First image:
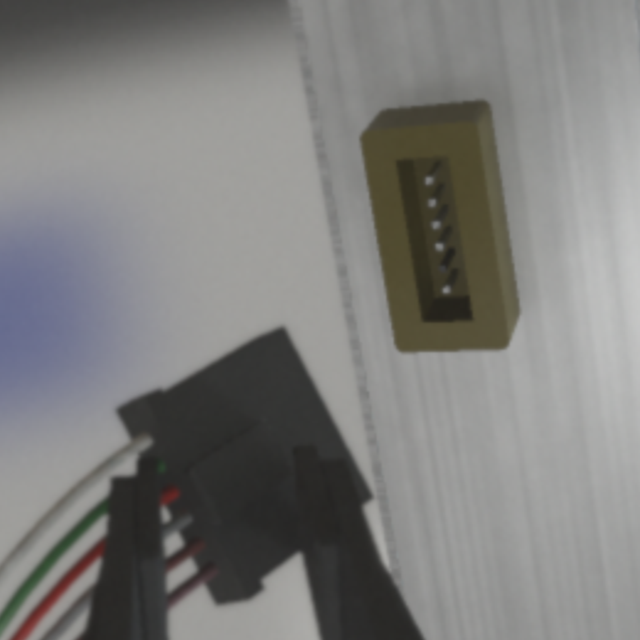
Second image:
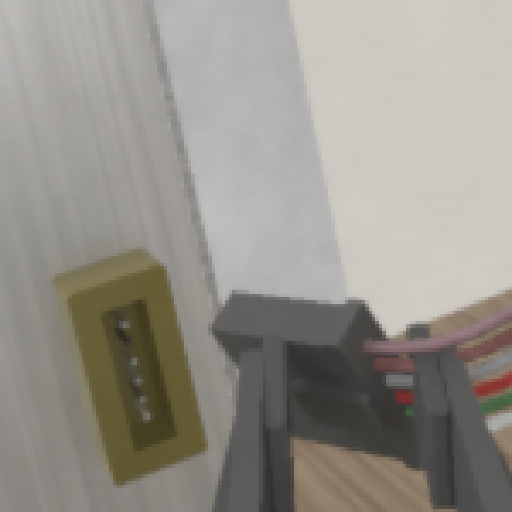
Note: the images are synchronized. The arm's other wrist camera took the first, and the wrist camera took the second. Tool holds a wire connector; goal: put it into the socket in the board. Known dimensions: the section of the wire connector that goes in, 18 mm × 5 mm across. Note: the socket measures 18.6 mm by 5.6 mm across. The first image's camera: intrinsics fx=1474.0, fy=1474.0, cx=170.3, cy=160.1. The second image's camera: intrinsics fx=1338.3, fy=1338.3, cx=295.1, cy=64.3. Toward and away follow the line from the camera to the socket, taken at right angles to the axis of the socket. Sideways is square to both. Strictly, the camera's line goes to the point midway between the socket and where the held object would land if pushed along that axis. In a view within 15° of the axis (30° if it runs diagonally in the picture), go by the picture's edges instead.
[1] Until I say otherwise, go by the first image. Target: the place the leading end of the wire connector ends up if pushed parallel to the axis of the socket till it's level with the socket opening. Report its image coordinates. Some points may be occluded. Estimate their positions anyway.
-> (375, 310)
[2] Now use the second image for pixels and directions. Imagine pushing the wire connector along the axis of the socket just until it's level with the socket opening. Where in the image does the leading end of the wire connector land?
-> (185, 297)
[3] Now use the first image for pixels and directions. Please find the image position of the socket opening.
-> (434, 241)
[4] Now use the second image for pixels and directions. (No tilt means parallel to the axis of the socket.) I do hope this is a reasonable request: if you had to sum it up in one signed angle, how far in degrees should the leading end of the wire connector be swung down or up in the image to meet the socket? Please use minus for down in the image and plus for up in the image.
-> +7°
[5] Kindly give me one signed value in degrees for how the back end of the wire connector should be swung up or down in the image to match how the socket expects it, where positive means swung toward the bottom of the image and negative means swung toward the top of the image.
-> +7°
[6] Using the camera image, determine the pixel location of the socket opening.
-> (139, 375)
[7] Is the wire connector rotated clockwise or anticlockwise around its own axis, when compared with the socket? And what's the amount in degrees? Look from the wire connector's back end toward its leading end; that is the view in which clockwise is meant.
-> 25° anticlockwise
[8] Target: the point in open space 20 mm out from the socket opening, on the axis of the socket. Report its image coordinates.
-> (193, 440)
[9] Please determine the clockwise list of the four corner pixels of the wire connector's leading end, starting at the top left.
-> (230, 290), (308, 398), (287, 436), (205, 328)
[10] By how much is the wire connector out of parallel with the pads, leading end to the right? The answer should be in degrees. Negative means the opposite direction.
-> -49
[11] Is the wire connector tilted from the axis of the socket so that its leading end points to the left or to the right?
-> Left
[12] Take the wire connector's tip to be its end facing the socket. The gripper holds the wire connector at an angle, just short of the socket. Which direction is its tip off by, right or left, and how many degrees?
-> Left, 26 degrees
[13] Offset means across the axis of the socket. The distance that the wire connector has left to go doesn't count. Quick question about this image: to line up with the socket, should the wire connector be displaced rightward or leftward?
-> It should be displaced leftward.
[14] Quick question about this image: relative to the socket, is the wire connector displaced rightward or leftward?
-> It's displaced rightward.
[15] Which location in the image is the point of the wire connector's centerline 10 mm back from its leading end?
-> (333, 377)
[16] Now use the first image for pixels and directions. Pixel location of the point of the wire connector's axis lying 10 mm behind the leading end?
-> (241, 463)
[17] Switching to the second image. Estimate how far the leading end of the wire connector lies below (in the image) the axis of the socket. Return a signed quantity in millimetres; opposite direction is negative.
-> -9.1
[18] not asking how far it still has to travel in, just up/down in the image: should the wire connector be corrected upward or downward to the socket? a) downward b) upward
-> a
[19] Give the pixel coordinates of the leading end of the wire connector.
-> (259, 364)
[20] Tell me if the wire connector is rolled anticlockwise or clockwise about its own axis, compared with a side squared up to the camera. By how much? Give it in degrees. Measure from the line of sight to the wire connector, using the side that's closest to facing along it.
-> 32° clockwise
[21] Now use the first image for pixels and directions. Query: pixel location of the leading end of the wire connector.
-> (315, 414)
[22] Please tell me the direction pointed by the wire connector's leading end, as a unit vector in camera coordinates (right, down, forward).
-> [0.73, -0.33, 0.60]
